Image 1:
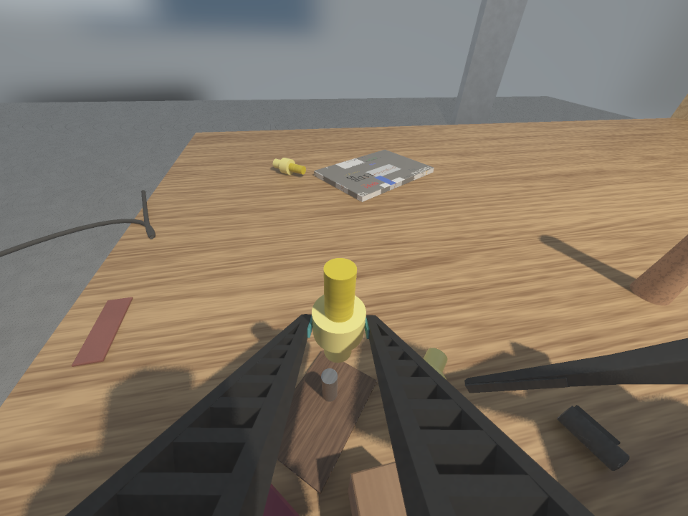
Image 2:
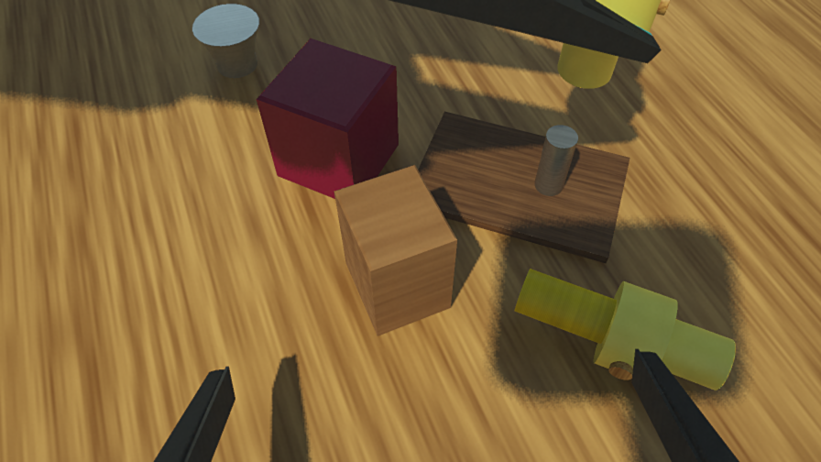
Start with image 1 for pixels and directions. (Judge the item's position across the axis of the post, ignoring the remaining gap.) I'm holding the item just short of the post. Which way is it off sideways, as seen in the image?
Right.

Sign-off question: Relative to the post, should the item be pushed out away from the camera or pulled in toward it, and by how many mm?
Out away from the camera, 1.6 mm

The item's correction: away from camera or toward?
Away from the camera.
